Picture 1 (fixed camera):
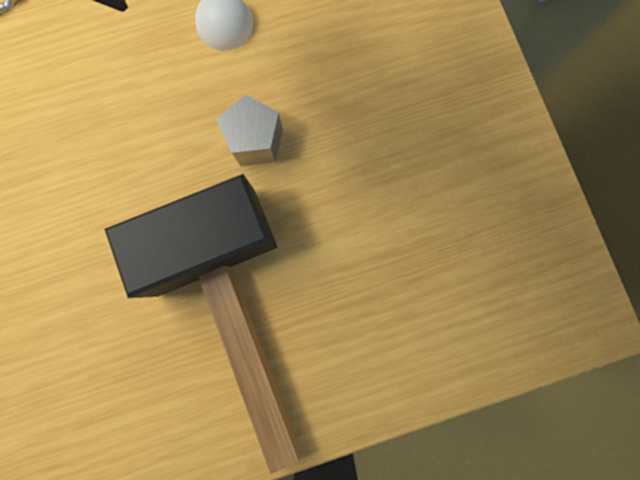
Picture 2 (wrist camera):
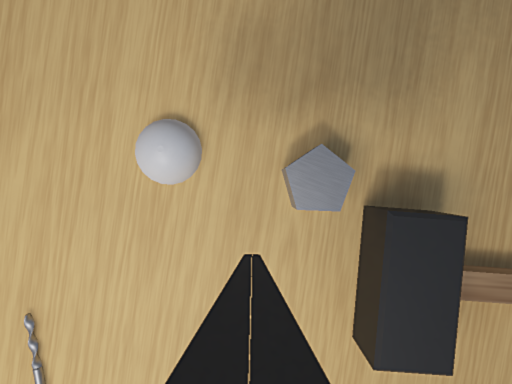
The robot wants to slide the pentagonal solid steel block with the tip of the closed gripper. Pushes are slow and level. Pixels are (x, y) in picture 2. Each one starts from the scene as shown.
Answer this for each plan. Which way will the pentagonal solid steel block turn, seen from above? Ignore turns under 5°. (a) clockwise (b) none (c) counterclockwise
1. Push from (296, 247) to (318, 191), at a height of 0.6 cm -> c
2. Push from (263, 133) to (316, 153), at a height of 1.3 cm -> a
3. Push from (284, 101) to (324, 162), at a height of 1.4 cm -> a
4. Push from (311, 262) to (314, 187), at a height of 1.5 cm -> b
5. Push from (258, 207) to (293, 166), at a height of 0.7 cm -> a
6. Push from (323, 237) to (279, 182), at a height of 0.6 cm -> a
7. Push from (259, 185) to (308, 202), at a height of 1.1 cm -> c
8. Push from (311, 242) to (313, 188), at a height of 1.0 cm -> b
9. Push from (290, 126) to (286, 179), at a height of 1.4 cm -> c
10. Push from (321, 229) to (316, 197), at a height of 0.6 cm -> b
